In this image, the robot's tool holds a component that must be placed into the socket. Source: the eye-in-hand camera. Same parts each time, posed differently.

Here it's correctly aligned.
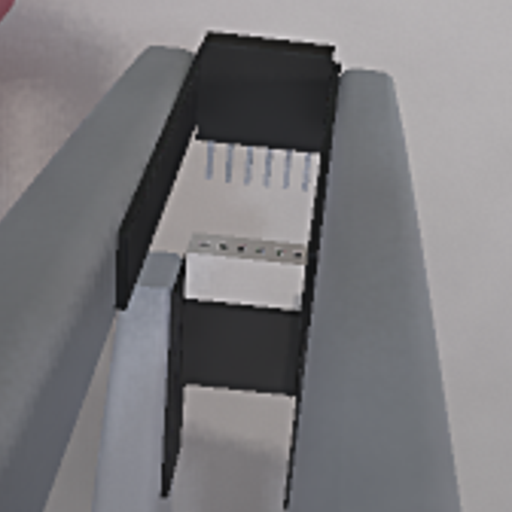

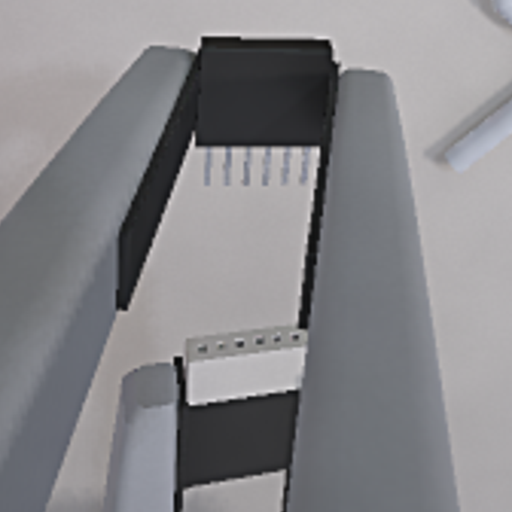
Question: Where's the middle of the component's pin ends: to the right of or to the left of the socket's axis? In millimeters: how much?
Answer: Left, 1 mm
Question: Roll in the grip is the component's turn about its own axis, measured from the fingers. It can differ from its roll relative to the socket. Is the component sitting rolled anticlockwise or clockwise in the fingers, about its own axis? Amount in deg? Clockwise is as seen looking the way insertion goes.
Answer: Anticlockwise, 12°
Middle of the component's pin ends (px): (255, 183)
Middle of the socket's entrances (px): (249, 341)
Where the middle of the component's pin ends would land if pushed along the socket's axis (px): (243, 315)
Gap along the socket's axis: 22 mm
